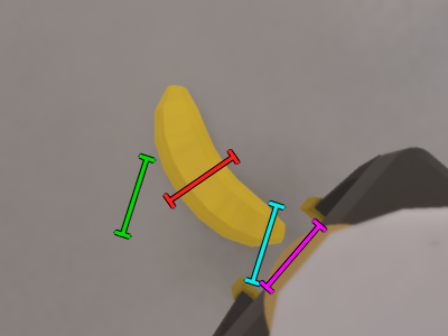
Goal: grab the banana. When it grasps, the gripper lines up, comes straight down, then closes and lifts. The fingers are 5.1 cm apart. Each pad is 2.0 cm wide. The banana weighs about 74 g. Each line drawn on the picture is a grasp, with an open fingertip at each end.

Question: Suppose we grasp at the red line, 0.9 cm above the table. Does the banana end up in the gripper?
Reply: Yes.
